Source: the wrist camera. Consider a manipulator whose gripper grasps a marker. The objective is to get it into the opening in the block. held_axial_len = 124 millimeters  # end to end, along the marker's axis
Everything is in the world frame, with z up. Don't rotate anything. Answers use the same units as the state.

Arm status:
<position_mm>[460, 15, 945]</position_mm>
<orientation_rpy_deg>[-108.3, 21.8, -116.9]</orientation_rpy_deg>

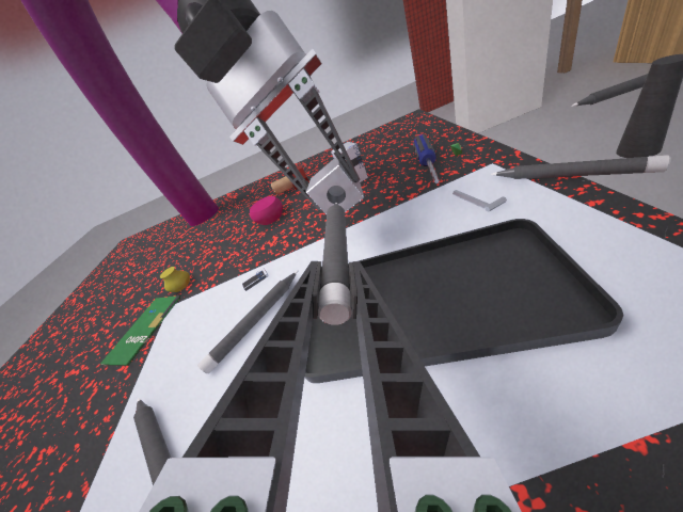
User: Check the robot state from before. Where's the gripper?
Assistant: [460, 15, 945]
